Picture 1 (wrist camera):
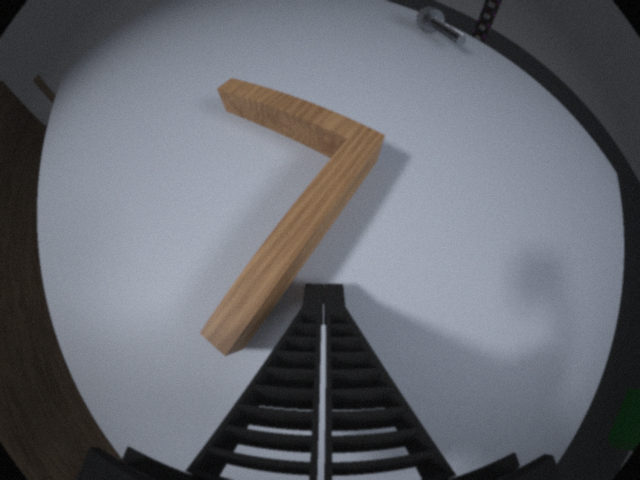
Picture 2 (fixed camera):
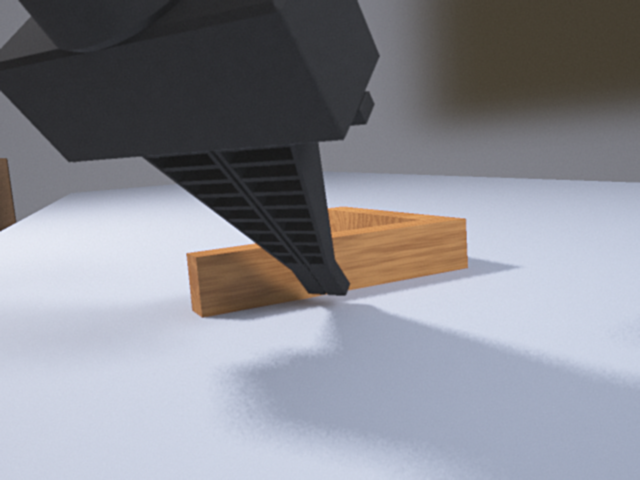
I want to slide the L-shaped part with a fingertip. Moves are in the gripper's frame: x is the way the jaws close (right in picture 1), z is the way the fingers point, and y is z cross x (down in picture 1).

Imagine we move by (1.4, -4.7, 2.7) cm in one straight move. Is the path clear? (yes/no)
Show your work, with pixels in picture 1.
Path of the gripper's tip: (324, 288) to (350, 186)
Height above the table: 0.7 cm to 1.9 cm
After 2.7 cm, a finger hits the L-shaped part at (318, 234).
Answer: no
